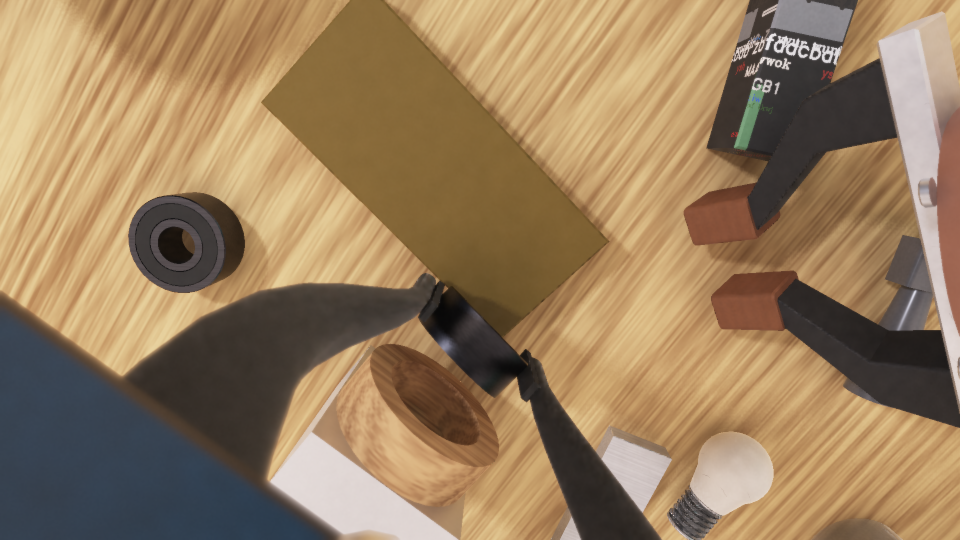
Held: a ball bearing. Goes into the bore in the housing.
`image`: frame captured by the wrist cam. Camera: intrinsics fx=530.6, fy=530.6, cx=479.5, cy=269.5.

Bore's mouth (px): (437, 400)
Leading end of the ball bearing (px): (457, 356)
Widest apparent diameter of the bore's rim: 113 px
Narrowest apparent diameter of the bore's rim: 48 px
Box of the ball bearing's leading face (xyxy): [418, 317, 495, 397]
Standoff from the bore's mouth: 11.2 mm
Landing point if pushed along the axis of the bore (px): (429, 388)
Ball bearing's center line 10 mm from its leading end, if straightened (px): (482, 327)
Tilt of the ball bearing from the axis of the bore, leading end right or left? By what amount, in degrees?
Left, 4°
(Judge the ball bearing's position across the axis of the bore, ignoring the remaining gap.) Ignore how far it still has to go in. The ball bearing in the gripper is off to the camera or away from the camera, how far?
Away from the camera, 2.2 mm.
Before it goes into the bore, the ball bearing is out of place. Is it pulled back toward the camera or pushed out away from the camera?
Pushed out
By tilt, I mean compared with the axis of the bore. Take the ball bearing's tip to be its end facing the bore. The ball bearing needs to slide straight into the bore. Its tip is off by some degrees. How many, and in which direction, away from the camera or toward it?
15 degrees, toward the camera.
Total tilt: 16°
